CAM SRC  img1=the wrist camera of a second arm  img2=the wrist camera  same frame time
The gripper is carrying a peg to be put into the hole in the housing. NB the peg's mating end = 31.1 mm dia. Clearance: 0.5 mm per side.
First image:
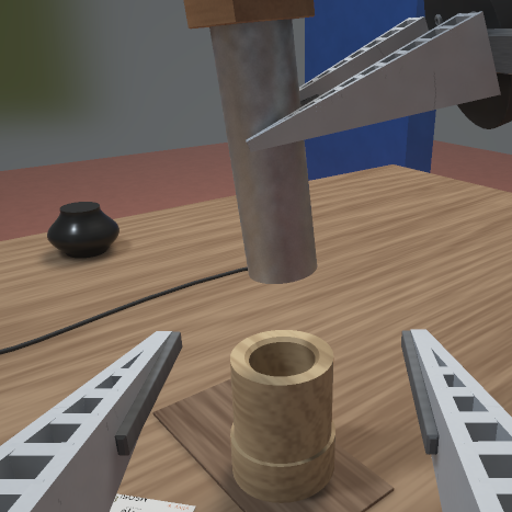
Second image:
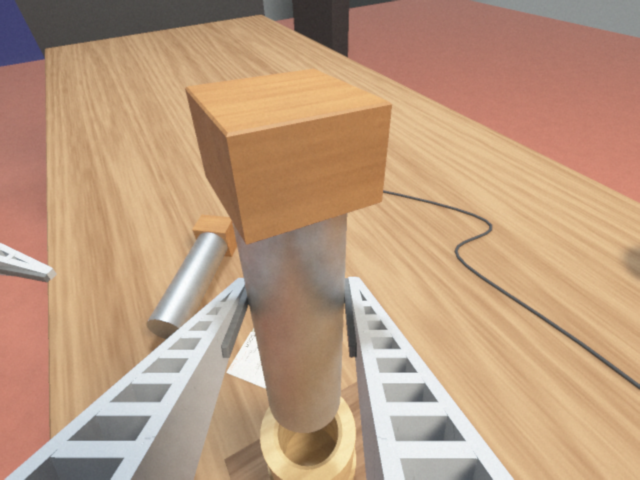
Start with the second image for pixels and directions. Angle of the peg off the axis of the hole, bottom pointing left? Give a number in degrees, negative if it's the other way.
2
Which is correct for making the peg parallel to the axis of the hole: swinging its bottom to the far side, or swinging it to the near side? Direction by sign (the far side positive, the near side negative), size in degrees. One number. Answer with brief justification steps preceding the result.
If it were straight, the peg would be seen about 23° from end-on
It's seen about 29° from end-on
Its tail end leans 29 - 23 = 6° to the far side, so its bottom points to the near side
=> 6
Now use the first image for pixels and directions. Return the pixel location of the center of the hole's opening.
[282, 355]
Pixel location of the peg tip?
[282, 269]
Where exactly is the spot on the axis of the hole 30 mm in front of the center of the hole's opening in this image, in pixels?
[281, 299]
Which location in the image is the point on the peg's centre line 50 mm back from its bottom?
[268, 159]
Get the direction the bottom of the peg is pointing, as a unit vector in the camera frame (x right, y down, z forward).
[0.09, 0.91, 0.41]
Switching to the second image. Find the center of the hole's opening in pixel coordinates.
[307, 430]
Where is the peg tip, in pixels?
[304, 395]
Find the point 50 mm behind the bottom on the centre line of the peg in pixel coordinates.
[298, 320]
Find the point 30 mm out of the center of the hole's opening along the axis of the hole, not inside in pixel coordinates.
[304, 407]
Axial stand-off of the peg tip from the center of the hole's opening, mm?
44.5 mm
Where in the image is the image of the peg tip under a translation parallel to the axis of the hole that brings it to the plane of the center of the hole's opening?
[309, 432]
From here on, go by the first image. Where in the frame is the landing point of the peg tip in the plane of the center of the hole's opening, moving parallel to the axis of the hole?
[284, 354]
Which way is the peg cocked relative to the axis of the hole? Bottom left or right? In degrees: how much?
Right, 6°
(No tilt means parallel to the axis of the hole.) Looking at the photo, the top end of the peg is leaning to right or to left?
left
